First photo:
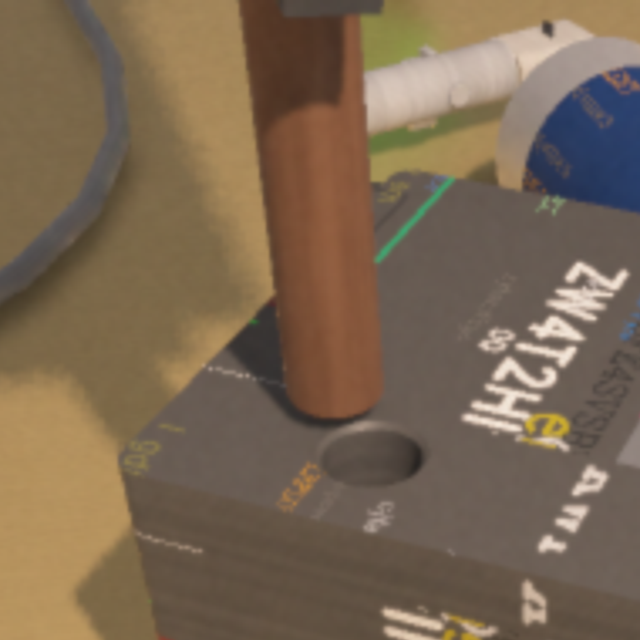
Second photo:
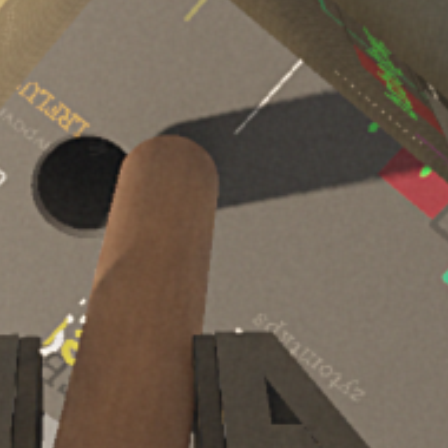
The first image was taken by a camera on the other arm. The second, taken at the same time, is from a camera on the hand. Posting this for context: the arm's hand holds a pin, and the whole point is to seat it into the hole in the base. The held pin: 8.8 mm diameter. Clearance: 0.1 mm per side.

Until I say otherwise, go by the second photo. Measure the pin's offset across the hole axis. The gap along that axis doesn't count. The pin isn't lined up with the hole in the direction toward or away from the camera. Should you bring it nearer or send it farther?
Farther

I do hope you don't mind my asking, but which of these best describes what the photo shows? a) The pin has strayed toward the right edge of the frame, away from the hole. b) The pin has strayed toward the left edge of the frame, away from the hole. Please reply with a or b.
a

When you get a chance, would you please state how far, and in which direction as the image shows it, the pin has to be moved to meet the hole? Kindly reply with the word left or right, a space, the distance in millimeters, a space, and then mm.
left 7 mm

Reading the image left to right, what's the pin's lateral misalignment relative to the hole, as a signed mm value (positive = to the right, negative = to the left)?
+7 mm

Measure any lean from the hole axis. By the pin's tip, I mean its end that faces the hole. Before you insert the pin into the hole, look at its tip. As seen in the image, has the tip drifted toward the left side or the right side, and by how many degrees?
The right side, 5 degrees
